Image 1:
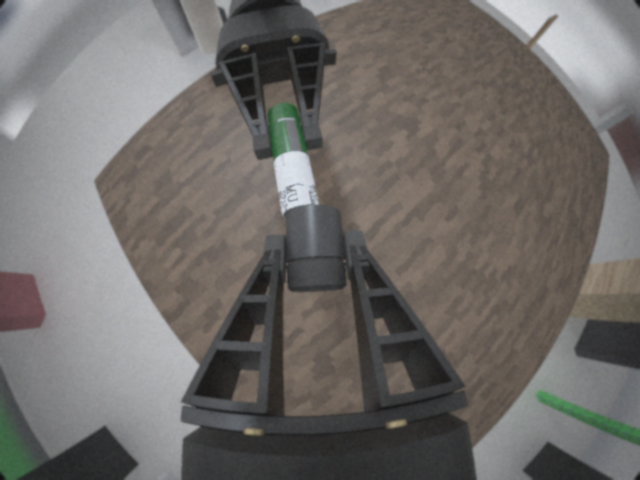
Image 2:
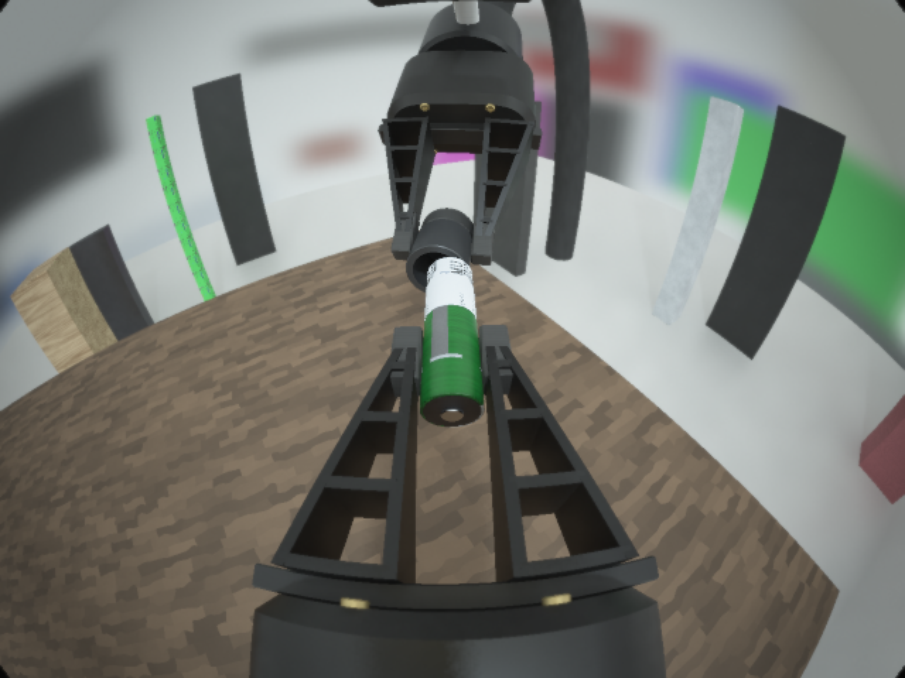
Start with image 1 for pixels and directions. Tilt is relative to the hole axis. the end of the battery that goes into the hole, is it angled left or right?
right
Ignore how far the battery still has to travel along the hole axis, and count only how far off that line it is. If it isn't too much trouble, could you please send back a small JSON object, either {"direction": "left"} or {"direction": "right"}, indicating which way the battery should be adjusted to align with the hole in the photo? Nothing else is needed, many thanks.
{"direction": "right"}
